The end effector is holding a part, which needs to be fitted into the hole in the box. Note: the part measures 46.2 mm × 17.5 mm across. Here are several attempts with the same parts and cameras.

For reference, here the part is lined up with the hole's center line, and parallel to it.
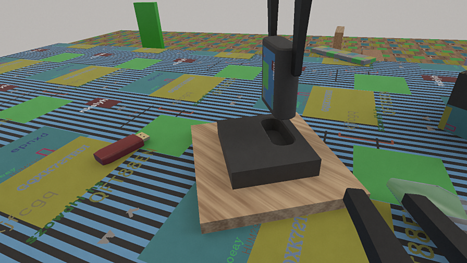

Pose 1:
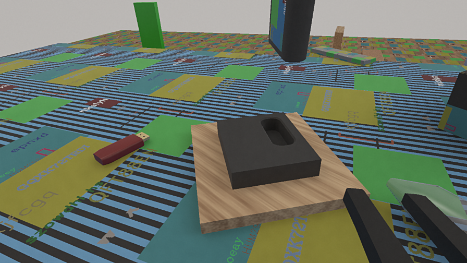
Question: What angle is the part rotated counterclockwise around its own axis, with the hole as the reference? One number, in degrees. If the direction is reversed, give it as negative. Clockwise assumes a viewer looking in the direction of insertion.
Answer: -1
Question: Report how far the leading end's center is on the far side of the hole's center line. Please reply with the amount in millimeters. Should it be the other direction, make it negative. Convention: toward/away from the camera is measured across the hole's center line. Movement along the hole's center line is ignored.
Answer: +3.9
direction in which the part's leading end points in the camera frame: [0.02, 0.78, 0.62]

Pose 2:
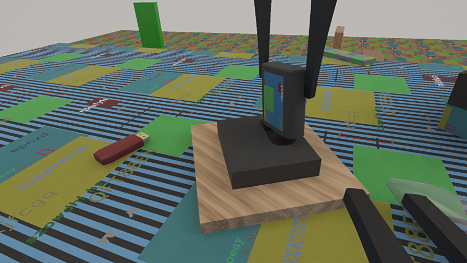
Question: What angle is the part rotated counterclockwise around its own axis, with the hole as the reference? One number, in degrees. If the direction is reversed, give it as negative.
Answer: +13
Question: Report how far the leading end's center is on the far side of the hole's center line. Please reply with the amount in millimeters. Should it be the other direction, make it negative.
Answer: -4.5
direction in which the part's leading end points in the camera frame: [0.06, 0.92, 0.40]

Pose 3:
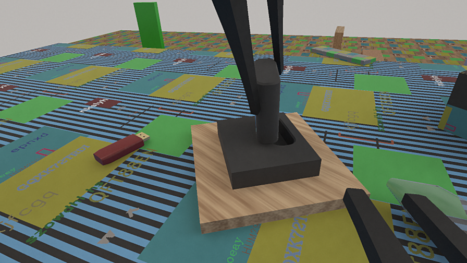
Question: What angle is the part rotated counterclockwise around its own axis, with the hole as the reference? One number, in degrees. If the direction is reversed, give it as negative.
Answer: -13
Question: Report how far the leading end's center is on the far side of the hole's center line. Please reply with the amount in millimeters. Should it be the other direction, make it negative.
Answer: -3.6
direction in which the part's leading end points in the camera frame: [0.07, 0.80, 0.59]

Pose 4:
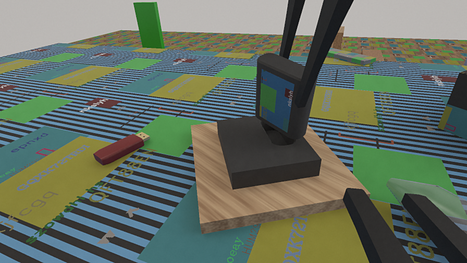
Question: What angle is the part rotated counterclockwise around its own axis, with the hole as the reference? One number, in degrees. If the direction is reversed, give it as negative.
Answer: +32
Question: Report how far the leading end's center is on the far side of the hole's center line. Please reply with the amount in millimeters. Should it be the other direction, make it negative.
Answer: -8.5
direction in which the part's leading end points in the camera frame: [0.03, 0.74, 0.67]

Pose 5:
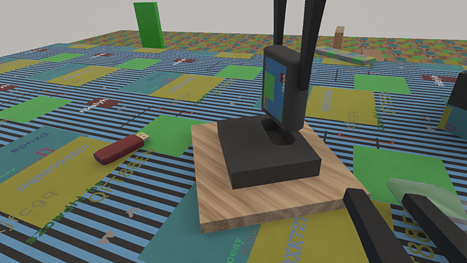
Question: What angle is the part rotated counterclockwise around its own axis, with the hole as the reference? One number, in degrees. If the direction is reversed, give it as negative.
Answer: +12
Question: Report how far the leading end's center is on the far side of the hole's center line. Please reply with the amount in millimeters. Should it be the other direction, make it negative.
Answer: -7.8
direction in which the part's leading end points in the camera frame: [0.02, 0.85, 0.53]

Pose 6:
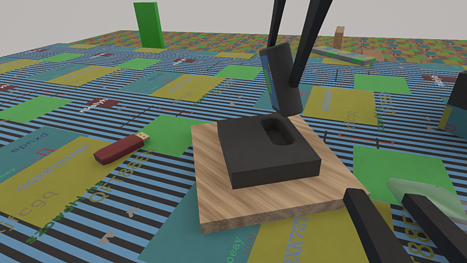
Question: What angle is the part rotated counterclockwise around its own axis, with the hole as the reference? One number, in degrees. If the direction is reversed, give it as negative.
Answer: -4
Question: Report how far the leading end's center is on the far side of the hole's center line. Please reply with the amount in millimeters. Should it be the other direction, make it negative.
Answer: +2.7
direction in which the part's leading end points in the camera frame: [0.27, 0.93, 0.26]

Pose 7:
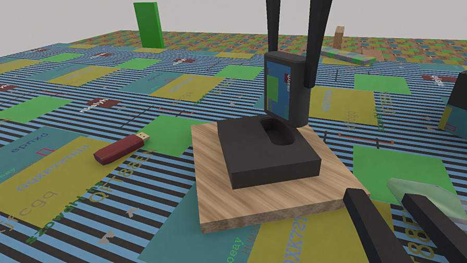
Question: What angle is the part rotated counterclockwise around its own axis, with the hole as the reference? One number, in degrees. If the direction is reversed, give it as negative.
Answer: +20
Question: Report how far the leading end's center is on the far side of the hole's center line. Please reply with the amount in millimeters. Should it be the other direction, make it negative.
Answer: +6.4
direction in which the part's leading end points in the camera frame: [0.05, 0.89, 0.46]
